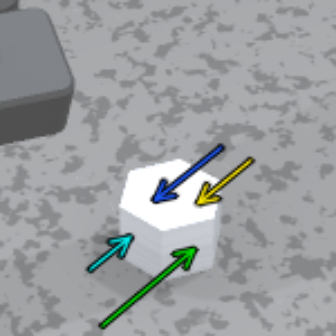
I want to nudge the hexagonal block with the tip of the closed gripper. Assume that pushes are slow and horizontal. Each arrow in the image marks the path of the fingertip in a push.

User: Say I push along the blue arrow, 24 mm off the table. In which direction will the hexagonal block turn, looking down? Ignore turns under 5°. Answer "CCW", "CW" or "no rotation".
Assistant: CCW
